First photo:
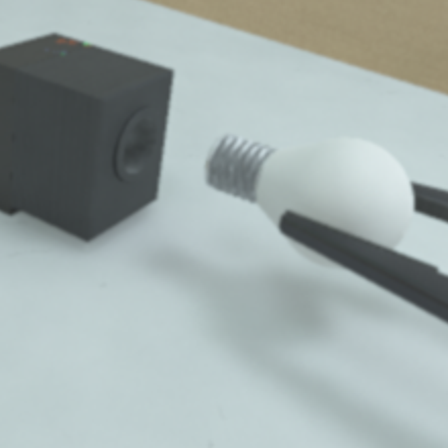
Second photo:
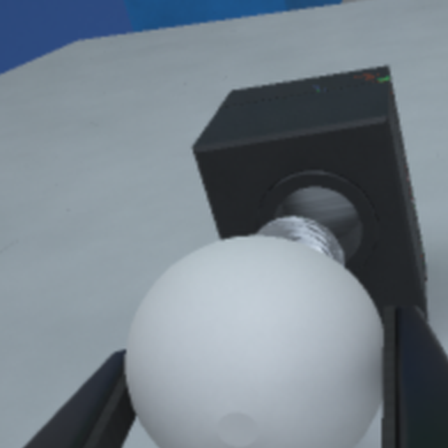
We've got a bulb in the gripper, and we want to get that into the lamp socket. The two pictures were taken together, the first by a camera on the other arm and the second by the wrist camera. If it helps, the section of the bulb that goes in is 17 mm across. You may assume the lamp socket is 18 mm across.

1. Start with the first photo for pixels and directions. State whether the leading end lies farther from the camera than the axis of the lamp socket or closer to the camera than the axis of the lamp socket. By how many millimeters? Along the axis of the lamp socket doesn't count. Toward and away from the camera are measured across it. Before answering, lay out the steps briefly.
The first photo: leading end at [218, 160], lamp socket at [140, 146]
The second photo: leading end at [297, 260], lamp socket at [317, 229]
Let g be the gap along the axis, d the offset away from the first photo's camera, and s the offset downward in the first photo
s ≈ -4.1 mm
In the first photo it looks 22.5 mm out along the axis: 0.88 g + 0.48 d = 22.5
In the second photo it looks -2.4 mm across the axis (right is positive): 1.0 d - 0.06 s = -2.4
Solving: g = 27.0 mm, d = -2.6 mm
=> 2.6 mm closer

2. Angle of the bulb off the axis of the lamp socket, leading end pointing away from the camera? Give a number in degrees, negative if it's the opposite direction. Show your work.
If it were straight, the bulb would be seen about 67° from end-on
It's seen about 65° from end-on
Its back end leans 67 - 65 = 2° closer to the camera, so its leading end points farther from the camera
=> 2

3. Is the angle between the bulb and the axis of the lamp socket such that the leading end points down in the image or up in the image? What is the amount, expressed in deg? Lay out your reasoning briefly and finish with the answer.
Leading end at [218, 160]
50 mm back along its center line: [388, 219]
If it were straight, that would be at [389, 222]
The difference has a component of 2.1 px up in the image
At about 3.95 px/mm, that's 2.1 / 3.95 = 0.5 mm
Its back end leans asin(0.5 / 50) = 1° that way, so its leading end points down in the image
=> 1° down

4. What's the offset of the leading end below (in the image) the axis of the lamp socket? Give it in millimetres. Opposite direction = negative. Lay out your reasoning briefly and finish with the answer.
Leading end at [218, 160], lamp socket at [140, 146]
Gap along the axis ≈ 27.0 mm
Pushed straight in, it lands at [141, 132]
Its miss has a component of 13.5 px up in the image
Scale that way ≈ 3.26 px/mm
Offset = 13.5 / 3.26 = 4.1 mm
=> -4.1

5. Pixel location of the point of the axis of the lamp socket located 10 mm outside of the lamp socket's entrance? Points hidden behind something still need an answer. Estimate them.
[167, 156]

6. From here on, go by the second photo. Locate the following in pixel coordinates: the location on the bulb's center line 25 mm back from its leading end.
[275, 322]

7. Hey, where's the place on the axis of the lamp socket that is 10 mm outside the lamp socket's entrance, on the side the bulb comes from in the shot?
[313, 248]

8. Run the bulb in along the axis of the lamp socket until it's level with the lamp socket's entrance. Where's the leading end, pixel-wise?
[309, 207]
